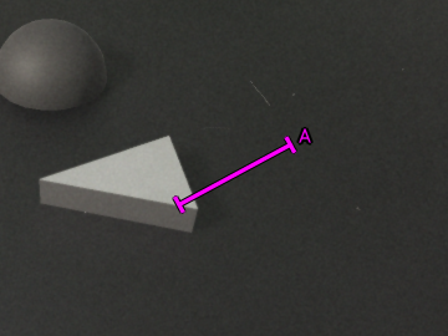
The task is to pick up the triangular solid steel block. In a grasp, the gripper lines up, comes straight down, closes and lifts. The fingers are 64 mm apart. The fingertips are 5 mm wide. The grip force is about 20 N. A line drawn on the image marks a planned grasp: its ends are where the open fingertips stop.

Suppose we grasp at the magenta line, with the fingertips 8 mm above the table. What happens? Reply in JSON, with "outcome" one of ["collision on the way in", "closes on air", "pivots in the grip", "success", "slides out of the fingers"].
{"outcome": "collision on the way in"}
